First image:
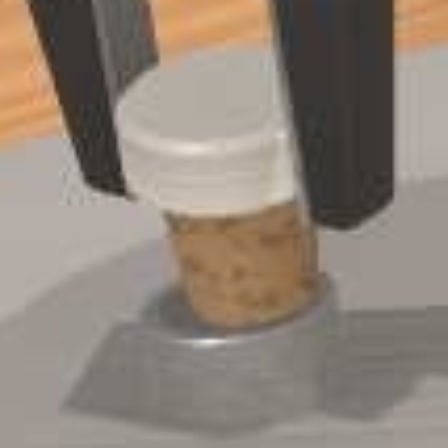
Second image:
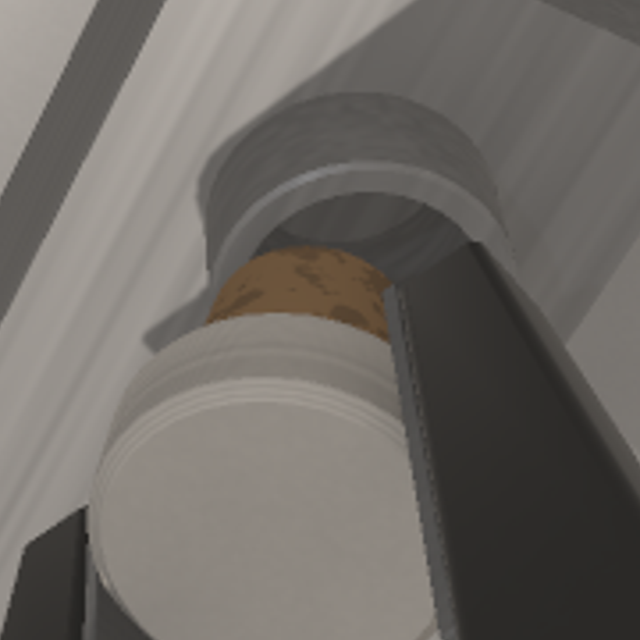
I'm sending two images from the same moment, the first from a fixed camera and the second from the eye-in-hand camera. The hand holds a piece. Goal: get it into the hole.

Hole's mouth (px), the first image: [237, 298]
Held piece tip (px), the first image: [253, 288]
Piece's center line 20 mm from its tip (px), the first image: [227, 123]
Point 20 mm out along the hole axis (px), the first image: [208, 123]
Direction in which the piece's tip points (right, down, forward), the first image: [0.04, 0.88, 0.47]
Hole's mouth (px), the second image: [363, 301]
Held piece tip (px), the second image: [311, 337]
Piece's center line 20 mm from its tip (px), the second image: [280, 511]
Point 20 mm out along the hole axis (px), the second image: [390, 476]
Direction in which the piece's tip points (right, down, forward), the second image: [0.16, -0.50, 0.85]
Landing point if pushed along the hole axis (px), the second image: [309, 319]
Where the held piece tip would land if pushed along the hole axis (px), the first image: [256, 307]
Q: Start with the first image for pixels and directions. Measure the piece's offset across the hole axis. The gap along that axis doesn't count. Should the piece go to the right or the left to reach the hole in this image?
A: The left
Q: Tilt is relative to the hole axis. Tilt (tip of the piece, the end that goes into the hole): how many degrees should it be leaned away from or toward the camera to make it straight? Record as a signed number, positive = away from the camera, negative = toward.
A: -9°
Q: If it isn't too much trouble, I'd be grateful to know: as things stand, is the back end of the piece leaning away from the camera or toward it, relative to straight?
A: Toward
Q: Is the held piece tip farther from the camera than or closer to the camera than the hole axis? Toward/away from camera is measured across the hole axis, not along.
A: Closer
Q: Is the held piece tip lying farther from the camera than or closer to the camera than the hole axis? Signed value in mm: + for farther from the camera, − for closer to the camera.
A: -3.3
